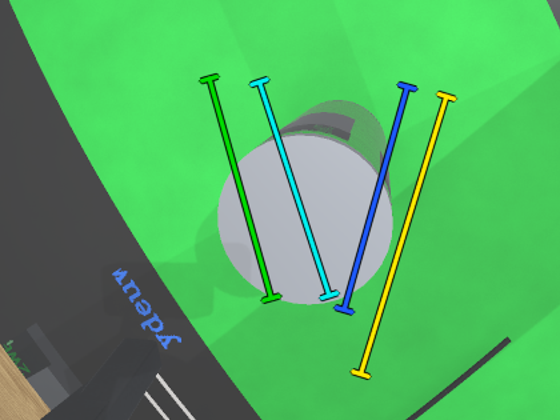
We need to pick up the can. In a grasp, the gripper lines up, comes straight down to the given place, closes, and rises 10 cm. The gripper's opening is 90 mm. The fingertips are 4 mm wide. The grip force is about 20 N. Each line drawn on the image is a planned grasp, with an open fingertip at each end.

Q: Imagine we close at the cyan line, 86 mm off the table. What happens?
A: It's held firmly, and lifts cleanly.
